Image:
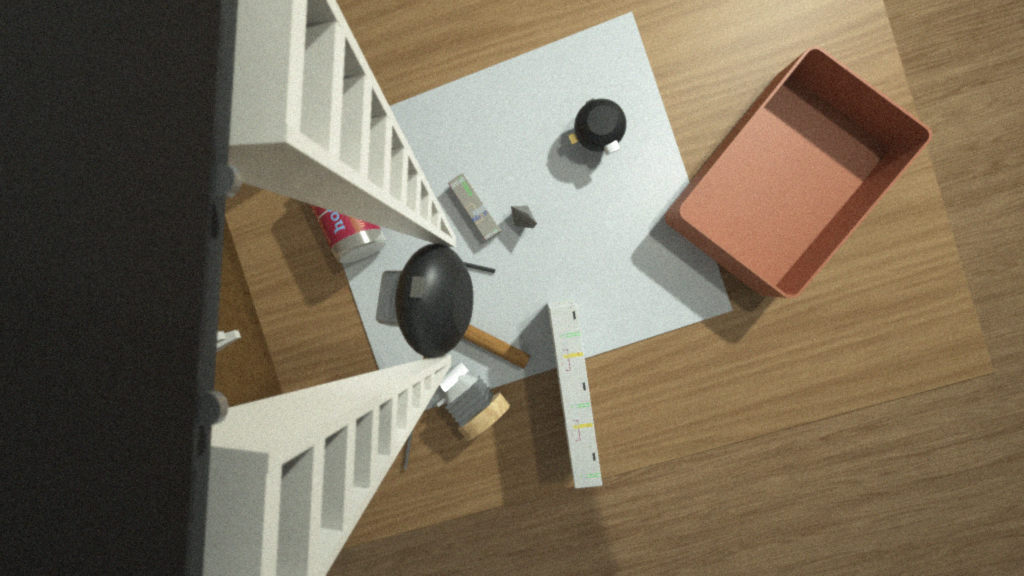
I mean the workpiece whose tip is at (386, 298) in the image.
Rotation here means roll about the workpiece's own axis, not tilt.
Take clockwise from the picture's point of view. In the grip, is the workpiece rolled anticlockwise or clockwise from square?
Clockwise
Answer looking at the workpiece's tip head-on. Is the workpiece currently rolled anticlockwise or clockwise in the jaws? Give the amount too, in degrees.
Anticlockwise, 11 deg
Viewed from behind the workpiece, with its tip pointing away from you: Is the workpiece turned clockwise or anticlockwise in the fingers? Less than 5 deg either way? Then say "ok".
Clockwise
